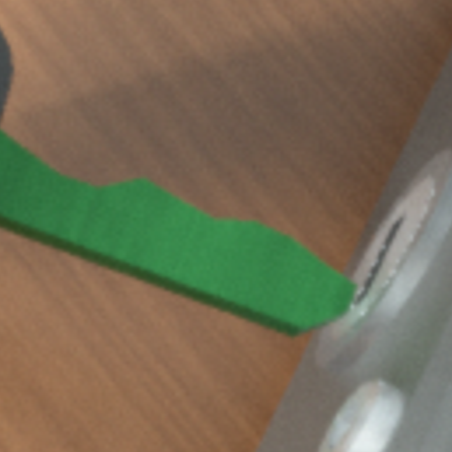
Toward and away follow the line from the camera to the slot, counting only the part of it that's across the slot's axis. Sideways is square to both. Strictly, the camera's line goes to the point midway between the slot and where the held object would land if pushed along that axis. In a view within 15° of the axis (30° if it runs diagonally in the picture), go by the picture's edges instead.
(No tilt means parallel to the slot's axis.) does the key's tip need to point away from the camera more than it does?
no
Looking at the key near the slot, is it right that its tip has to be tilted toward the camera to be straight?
Yes
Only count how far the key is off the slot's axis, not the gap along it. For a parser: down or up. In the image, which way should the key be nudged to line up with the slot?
up
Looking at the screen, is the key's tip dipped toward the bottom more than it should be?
No
